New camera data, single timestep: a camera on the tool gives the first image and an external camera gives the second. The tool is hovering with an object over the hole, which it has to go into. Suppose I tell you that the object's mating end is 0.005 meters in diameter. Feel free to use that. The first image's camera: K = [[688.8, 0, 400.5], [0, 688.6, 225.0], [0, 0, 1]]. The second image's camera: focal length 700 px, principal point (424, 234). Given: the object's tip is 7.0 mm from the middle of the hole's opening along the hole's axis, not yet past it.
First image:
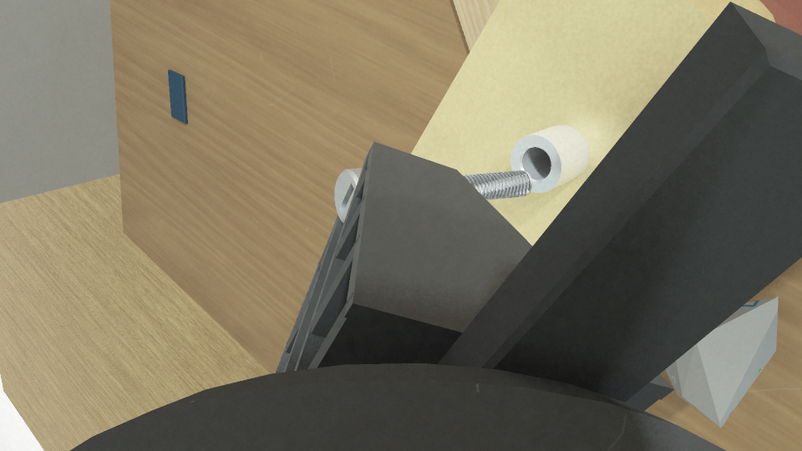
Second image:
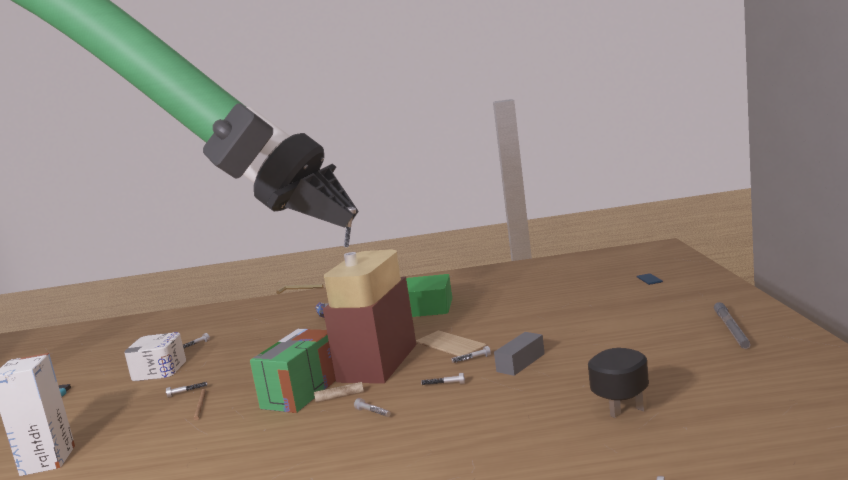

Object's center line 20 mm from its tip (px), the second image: (348, 225)
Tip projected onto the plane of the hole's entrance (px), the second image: (347, 253)
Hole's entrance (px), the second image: (350, 253)
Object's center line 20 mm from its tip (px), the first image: (434, 191)
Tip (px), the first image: (524, 183)
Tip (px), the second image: (346, 246)
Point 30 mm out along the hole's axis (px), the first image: (434, 205)
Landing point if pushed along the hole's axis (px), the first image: (544, 174)
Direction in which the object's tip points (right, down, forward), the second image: [-0.15, 0.95, 0.26]
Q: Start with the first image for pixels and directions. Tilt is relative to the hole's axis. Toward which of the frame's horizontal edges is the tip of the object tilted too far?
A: Toward the bottom edge
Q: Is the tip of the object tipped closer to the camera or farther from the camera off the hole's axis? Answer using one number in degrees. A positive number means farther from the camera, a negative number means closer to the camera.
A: -10
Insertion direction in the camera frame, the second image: [0.14, 0.96, 0.22]
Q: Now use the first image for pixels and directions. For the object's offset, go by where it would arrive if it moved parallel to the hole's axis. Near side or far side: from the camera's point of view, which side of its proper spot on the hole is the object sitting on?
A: Near side
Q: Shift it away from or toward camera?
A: Away
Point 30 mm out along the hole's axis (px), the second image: (344, 222)
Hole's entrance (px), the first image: (535, 164)
